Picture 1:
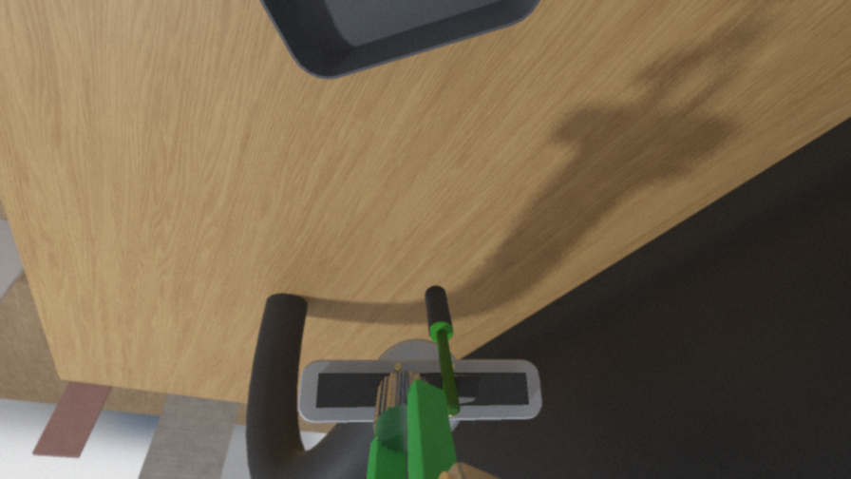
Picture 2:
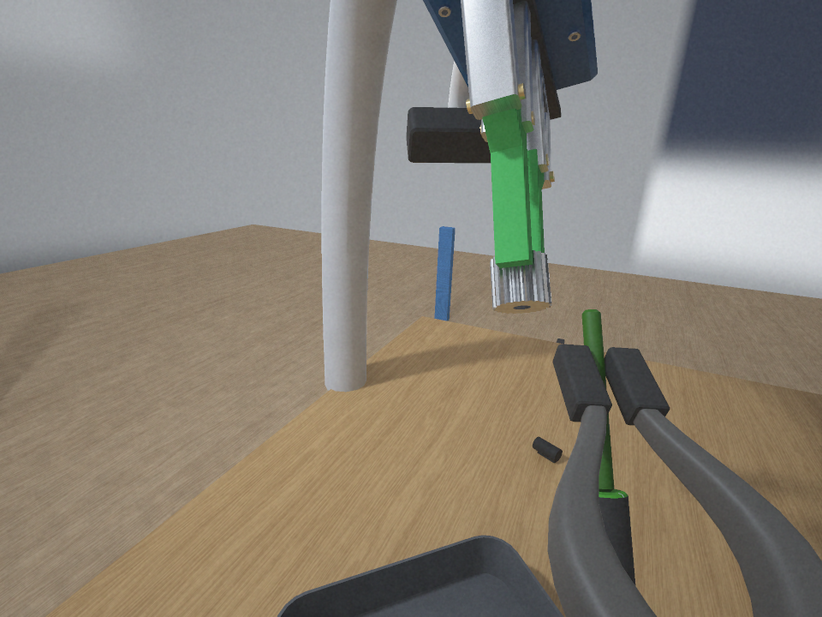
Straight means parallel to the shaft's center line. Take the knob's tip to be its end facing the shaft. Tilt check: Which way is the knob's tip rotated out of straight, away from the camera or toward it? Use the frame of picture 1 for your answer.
The tip is rotated 2° away from the camera.

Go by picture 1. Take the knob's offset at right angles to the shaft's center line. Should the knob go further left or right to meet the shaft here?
right

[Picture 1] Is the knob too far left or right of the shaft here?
left

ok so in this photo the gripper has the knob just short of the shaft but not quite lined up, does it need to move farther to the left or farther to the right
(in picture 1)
farther to the right

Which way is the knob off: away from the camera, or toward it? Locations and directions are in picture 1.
toward
